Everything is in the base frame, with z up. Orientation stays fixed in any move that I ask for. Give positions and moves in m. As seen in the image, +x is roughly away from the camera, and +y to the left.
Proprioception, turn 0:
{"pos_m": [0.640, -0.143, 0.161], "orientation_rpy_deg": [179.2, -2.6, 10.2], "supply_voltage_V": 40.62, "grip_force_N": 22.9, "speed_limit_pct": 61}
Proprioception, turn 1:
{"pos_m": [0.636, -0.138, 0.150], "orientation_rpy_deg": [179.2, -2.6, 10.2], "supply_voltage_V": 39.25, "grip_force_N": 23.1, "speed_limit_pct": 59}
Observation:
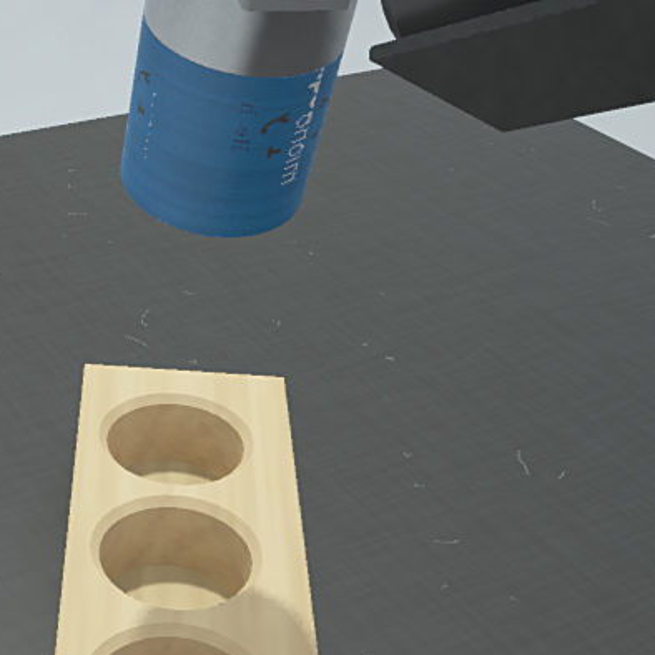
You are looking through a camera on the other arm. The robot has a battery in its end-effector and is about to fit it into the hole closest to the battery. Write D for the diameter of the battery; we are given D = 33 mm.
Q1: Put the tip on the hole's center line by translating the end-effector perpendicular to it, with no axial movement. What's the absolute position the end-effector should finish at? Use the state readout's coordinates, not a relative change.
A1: [0.631, -0.139, 0.150]
